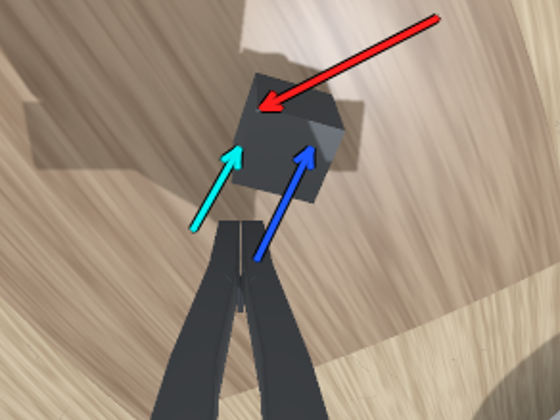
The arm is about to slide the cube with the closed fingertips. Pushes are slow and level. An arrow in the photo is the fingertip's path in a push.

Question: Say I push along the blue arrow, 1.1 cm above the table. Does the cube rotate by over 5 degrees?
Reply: Yes.
